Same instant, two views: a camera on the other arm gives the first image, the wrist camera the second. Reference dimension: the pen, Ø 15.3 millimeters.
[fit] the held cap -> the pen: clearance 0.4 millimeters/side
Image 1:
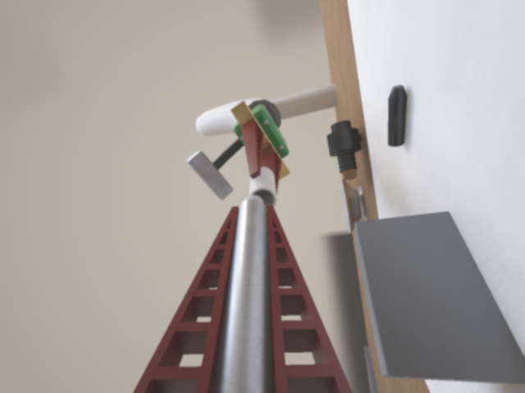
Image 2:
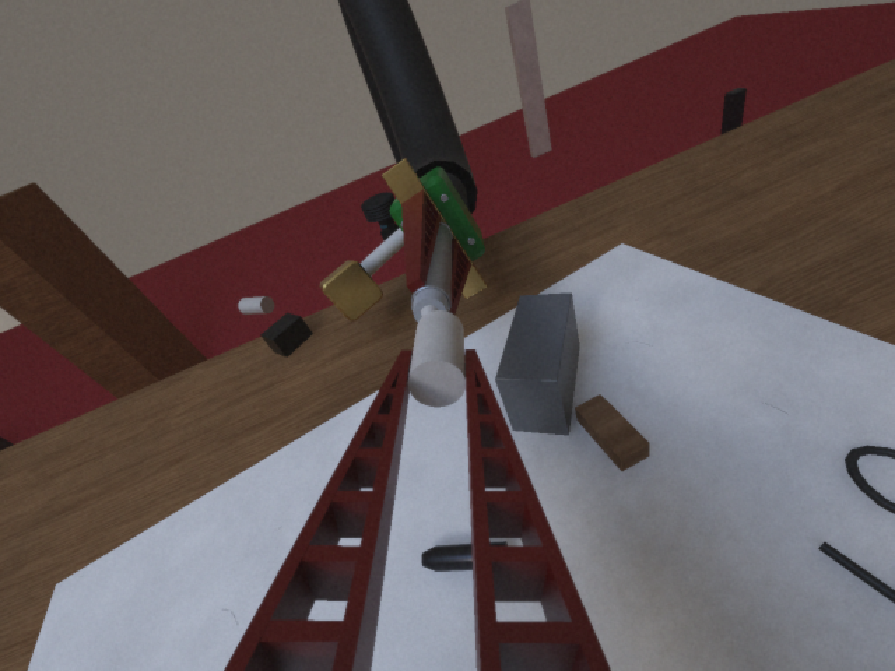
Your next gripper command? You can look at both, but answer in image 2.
Move the held cap 4.8 mm to the left and 4.3 mm toward the viewer. Then push it straight on.
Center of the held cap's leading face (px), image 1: [262, 200]
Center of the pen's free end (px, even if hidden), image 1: [253, 200]
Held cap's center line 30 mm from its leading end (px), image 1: [262, 181]
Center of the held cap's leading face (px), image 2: [440, 331]
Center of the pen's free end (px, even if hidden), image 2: [429, 319]
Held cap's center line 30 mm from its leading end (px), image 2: [437, 373]
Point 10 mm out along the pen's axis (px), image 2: [427, 331]
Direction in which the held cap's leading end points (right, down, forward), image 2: [0.01, -0.50, 0.87]
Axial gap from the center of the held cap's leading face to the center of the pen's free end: 1.6 mm
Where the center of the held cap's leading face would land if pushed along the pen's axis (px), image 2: [440, 329]
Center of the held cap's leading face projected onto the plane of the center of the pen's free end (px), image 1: [262, 201]
